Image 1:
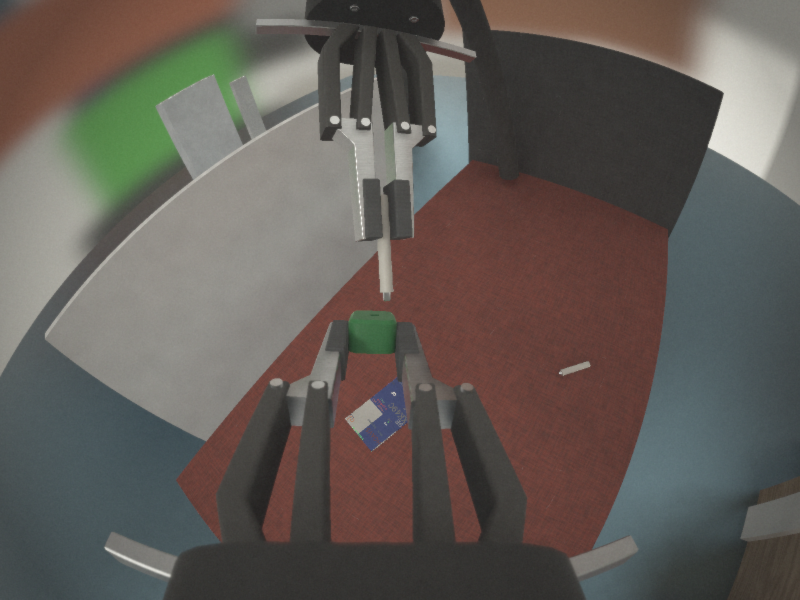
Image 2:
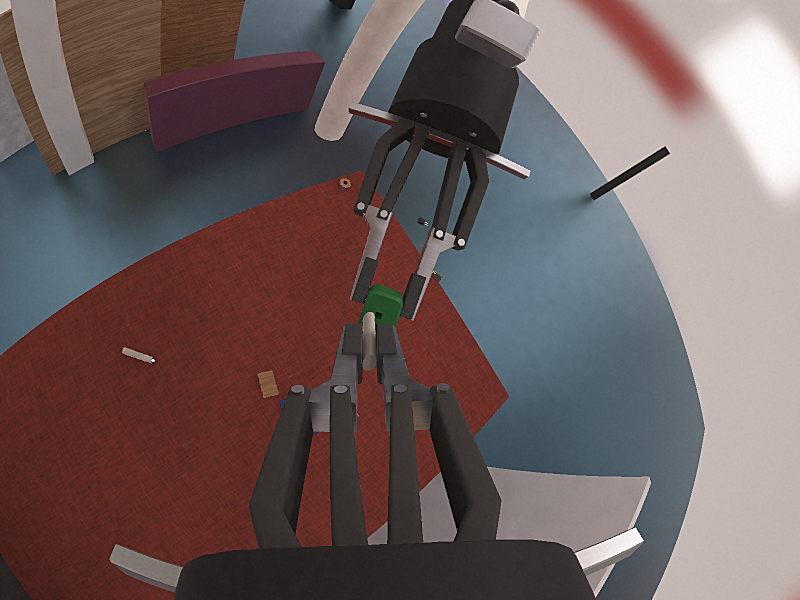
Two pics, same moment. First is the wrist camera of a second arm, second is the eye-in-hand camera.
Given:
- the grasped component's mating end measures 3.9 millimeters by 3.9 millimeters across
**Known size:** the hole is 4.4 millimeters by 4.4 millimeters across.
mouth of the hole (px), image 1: [374, 315]
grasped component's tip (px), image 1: [387, 300]
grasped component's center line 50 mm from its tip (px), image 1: [381, 201]
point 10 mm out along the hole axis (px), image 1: [375, 295]
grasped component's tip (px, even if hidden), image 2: [368, 315]
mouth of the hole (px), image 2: [378, 315]
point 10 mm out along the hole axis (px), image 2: [377, 321]
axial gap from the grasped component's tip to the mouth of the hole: 7.7 mm
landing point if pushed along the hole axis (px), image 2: [369, 311]
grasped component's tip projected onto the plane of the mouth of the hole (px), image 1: [386, 315]
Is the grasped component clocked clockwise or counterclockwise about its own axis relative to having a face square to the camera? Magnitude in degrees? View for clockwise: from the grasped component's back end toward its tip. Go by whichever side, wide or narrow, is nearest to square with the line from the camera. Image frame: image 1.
Unclear from this view: probably between 13.0° clockwise and 47.0° counterclockwise. A closer look or another angle would help.
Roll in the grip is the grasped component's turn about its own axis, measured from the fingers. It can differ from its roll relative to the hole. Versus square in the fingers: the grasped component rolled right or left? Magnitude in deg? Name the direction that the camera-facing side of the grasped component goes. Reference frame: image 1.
Unclear from this view: somewhere between 51.0° left and 10.0° left. I'd look again from closer, or from another side.
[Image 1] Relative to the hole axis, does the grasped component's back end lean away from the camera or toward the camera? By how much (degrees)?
away, 0.8°
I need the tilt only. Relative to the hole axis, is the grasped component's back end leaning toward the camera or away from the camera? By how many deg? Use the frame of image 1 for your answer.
away, 0.8°
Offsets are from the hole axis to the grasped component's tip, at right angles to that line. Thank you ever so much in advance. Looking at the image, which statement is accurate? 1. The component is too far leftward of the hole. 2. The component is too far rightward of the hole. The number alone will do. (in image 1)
2
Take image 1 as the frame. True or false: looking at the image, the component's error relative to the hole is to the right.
True
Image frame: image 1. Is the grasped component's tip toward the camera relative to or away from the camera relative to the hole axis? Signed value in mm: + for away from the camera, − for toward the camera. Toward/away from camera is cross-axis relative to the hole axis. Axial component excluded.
-0.5
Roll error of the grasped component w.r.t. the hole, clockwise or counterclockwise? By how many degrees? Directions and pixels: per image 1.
Hard to tell from this view: somewhere between 23.0° clockwise and 18.0° counterclockwise. A closer look or another angle would help.
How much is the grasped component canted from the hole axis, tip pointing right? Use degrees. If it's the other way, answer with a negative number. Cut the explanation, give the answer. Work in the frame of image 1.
5.7
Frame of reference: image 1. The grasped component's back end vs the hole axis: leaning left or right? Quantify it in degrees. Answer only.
left, 5.7°
